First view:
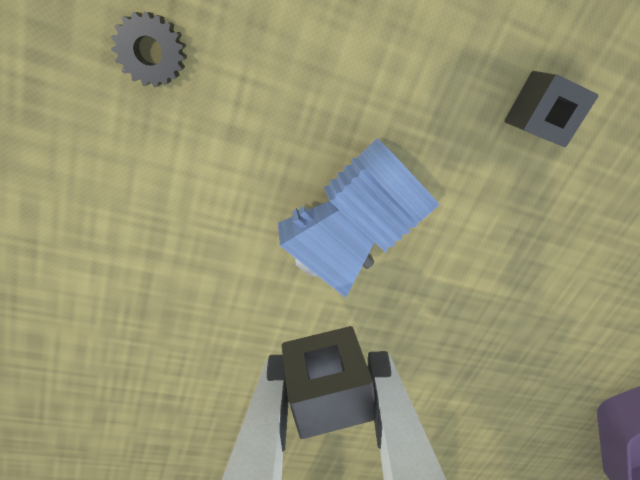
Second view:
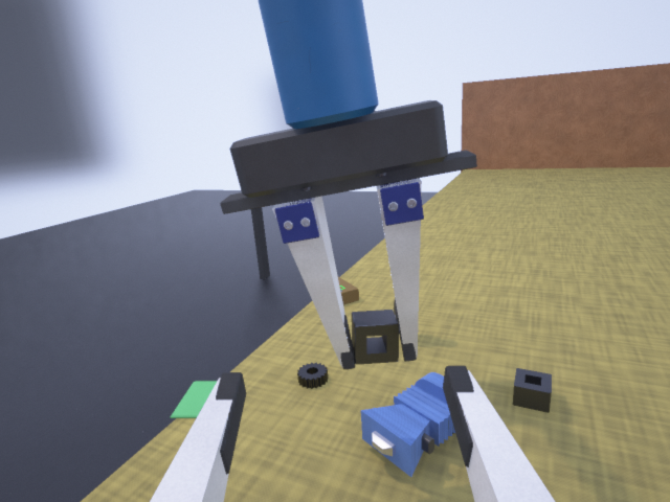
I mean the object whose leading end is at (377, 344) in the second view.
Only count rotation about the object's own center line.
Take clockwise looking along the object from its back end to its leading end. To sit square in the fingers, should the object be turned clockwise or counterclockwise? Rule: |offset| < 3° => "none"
Clockwise
